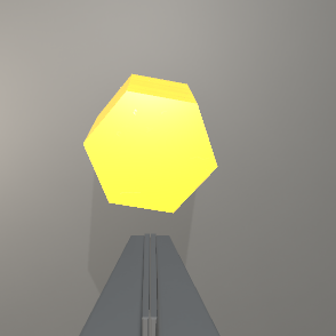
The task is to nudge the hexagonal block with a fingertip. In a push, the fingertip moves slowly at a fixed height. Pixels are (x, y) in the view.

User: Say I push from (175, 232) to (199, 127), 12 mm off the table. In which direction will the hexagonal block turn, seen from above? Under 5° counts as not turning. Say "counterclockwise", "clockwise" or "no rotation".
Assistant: counterclockwise
